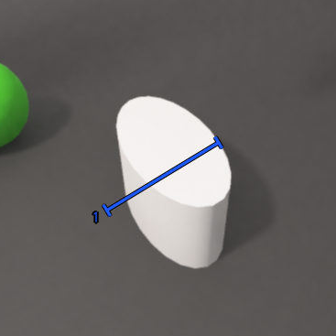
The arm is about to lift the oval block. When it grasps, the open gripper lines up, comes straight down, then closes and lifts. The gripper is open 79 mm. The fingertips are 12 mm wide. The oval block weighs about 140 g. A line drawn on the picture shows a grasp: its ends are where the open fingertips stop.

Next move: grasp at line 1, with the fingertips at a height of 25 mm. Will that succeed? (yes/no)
yes
